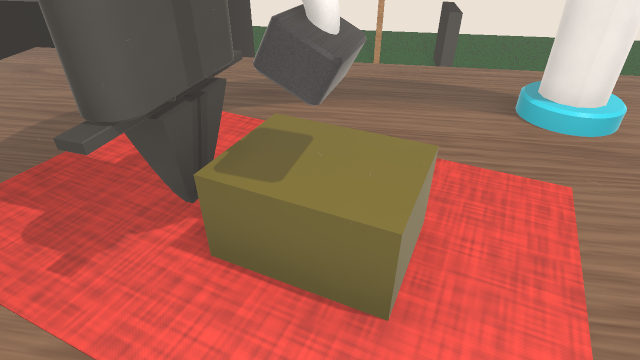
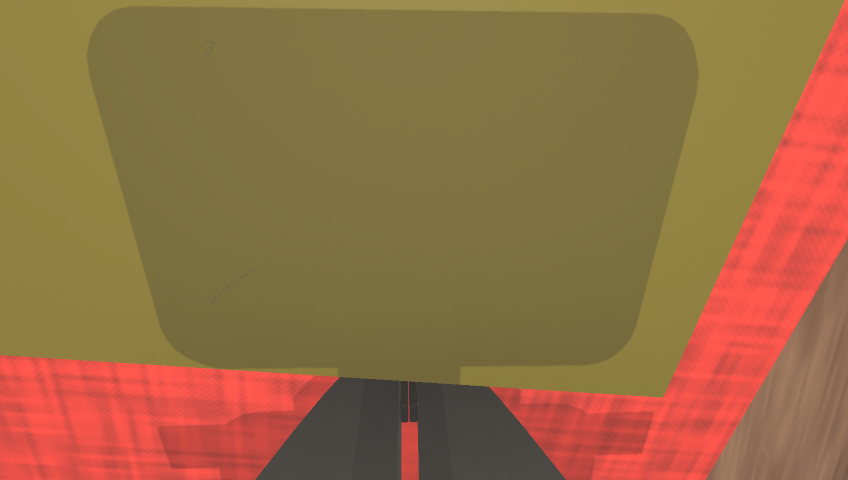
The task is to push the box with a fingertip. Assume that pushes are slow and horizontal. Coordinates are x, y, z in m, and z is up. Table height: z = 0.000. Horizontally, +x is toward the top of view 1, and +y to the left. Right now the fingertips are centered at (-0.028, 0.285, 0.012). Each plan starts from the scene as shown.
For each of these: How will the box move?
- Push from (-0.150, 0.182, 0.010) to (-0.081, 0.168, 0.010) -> It slides, and turns counterclockwise by about 35° (seen from above).
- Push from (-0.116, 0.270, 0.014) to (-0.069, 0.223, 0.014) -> It slides along with almost no turn.
